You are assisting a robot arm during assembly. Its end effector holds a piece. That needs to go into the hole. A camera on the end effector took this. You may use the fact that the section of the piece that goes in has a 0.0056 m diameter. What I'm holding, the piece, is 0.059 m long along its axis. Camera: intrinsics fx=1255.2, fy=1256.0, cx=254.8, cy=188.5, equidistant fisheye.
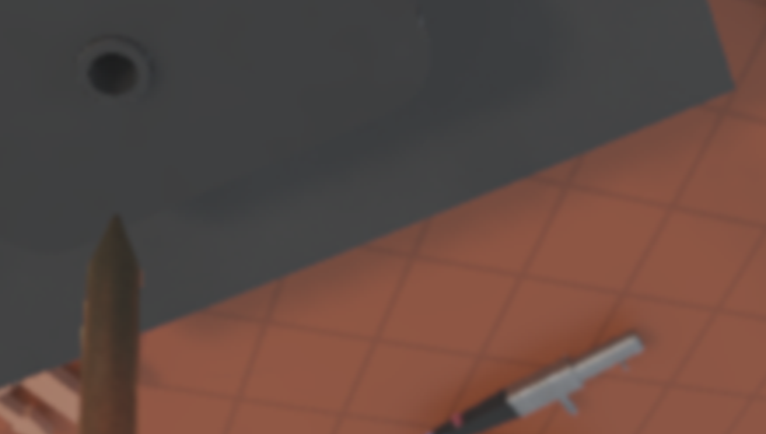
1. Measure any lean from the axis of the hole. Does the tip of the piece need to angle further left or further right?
Further right

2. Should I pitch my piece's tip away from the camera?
Yes.

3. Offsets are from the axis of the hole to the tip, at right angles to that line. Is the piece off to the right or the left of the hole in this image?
The right

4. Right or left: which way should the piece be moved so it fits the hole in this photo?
left

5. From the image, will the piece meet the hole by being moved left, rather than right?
Yes

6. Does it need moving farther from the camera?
No.
